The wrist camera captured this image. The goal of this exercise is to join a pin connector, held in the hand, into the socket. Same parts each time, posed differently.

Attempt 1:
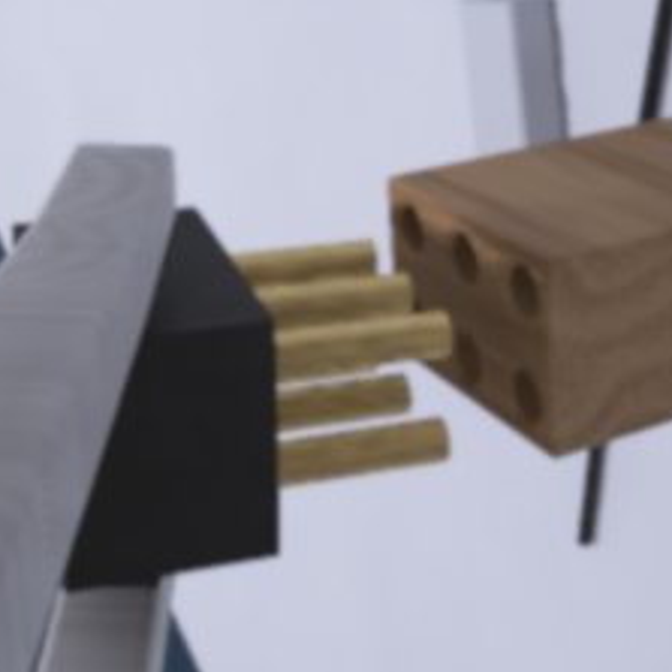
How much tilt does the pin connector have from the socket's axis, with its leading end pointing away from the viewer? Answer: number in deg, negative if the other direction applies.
-7.3
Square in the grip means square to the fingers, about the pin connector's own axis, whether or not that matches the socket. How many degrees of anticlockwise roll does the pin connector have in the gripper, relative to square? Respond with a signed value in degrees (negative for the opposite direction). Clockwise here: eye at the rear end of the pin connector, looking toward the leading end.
11.3
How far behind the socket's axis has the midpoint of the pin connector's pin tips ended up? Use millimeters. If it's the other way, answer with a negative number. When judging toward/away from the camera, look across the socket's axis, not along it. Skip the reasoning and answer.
2.0
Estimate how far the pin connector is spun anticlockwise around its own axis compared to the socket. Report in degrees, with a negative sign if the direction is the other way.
-0.3
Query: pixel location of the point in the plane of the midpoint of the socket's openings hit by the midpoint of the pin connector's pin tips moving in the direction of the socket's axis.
x=459, y=329
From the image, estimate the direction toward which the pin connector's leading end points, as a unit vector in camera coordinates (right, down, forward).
[0.94, -0.09, 0.32]

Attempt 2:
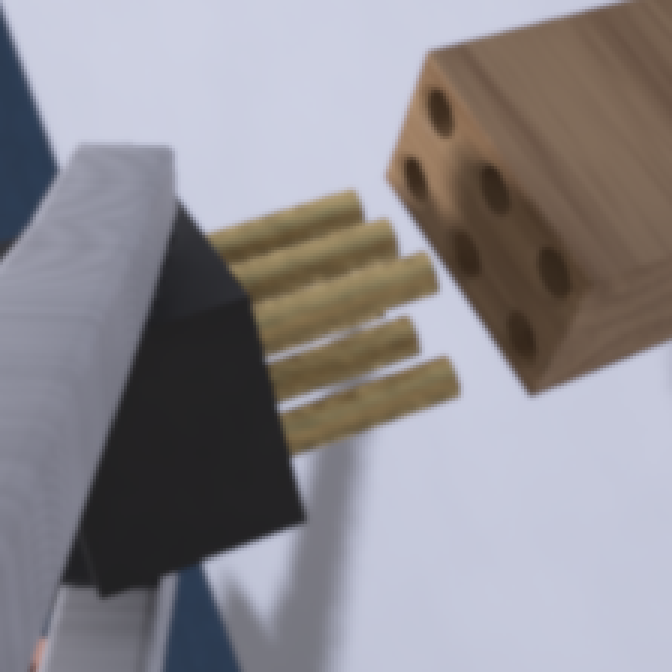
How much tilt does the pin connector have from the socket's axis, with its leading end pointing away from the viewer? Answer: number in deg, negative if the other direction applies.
-13.6
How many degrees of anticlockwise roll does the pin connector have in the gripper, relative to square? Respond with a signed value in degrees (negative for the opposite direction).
12.2
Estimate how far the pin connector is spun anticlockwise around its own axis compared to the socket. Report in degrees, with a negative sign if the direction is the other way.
37.2
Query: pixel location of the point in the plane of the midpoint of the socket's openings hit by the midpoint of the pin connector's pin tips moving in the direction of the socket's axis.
x=483, y=258
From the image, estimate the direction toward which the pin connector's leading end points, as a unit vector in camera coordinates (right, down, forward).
[0.92, -0.29, 0.26]

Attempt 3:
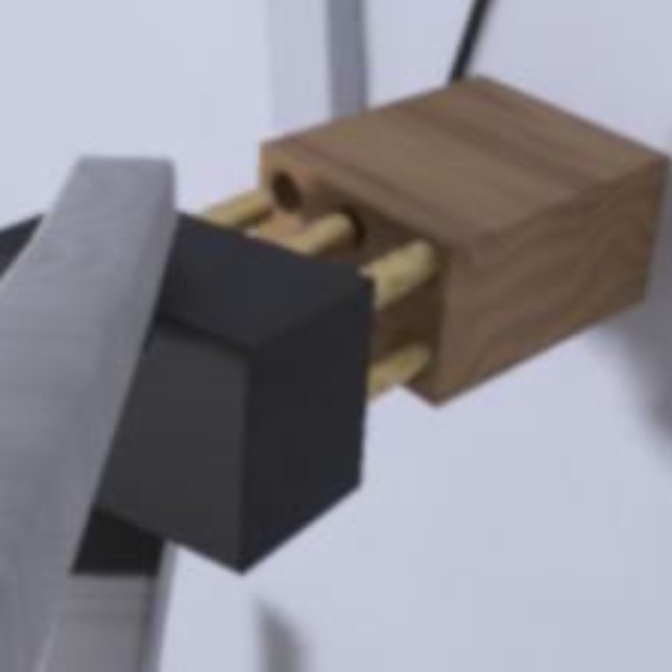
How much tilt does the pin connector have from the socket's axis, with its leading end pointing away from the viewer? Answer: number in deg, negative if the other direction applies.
11.0
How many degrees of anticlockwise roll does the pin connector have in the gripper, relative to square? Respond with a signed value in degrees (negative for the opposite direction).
2.3
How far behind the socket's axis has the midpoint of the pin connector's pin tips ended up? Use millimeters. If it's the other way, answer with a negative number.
-2.5
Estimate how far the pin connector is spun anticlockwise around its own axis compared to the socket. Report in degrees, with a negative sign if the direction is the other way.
3.7
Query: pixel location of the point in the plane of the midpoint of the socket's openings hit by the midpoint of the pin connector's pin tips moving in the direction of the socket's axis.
x=354, y=269
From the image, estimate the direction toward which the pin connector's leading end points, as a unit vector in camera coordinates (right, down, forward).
[0.55, -0.25, 0.80]

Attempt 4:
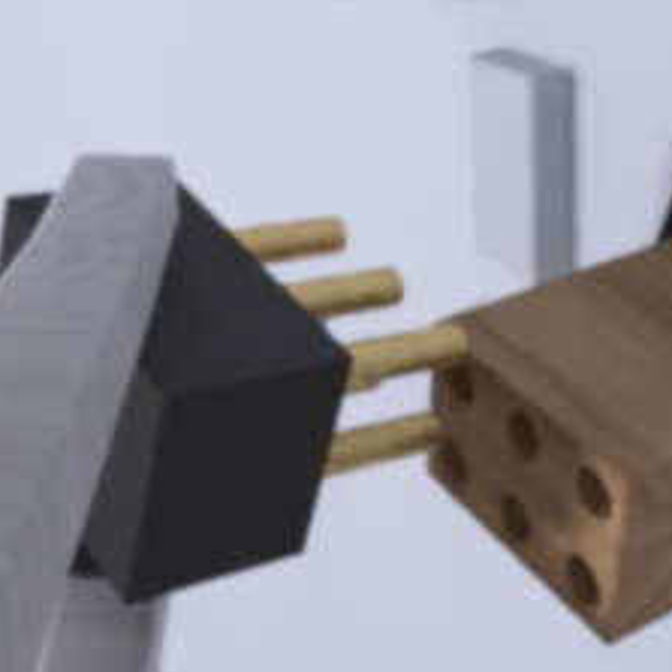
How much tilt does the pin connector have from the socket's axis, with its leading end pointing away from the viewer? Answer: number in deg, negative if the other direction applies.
8.2
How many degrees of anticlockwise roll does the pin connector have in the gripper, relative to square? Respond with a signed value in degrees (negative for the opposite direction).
-4.9
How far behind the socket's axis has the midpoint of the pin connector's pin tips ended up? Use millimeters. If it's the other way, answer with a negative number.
7.4
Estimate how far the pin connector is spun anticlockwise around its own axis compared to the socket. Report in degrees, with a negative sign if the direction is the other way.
-4.8
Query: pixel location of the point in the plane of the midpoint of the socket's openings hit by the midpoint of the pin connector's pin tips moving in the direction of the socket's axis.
x=418, y=316
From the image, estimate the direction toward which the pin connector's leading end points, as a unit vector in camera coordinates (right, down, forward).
[0.79, -0.09, 0.61]
